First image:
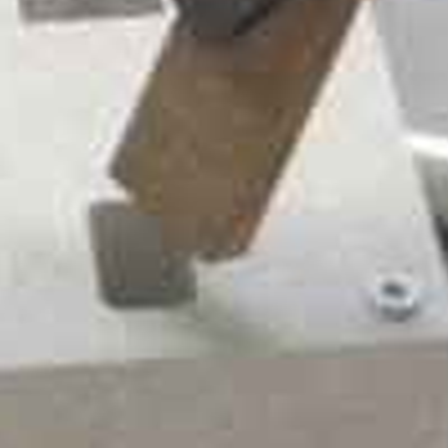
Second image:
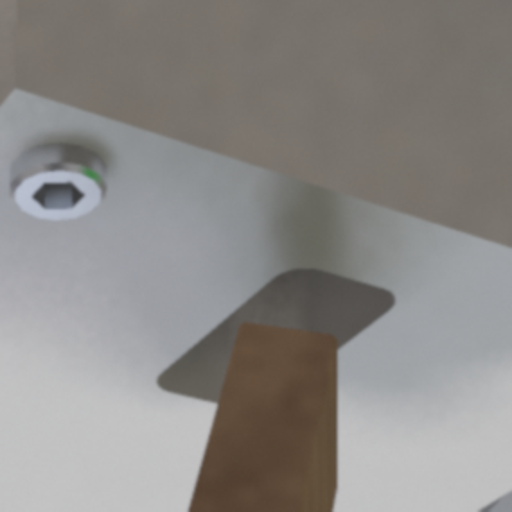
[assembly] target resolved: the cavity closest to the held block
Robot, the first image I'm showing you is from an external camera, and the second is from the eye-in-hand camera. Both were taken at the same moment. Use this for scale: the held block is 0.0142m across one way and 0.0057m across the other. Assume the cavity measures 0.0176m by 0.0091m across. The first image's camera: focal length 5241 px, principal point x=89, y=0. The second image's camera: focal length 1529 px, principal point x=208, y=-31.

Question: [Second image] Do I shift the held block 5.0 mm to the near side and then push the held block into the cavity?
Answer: No. That move goes the wrong way. Tilt the held block's tail end 16° right and 13° to the far side, pivoting on its tip. Twist it 37° clockwise, as seen from its tail end. Shift the held block 5.0 mm to the far side. Then guide it straight in.
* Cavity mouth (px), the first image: x=141, y=253
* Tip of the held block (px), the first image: x=175, y=215
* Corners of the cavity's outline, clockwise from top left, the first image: x=82, y=201, x=178, y=195, x=202, y=305, x=103, y=312
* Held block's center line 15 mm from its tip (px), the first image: x=234, y=83
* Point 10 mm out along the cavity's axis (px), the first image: x=141, y=163
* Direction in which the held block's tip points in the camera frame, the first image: [-0.34, 0.80, 0.48]
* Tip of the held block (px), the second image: x=290, y=407
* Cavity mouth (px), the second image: x=272, y=342
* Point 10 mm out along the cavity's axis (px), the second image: x=288, y=488
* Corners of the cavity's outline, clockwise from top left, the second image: x=144, y=386, x=292, y=261, x=409, y=295, x=255, y=412
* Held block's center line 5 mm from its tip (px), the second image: x=274, y=475
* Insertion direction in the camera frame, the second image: [-0.07, -0.73, 0.68]
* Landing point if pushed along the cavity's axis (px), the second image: x=279, y=302
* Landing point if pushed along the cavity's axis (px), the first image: x=175, y=279
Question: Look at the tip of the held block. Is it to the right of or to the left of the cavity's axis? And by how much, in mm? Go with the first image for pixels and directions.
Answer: Right, 3.1 mm
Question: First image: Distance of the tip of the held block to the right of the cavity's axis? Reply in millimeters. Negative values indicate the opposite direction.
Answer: 3.1
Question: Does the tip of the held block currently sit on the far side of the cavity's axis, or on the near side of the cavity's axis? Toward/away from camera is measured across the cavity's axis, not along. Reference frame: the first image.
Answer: Near side
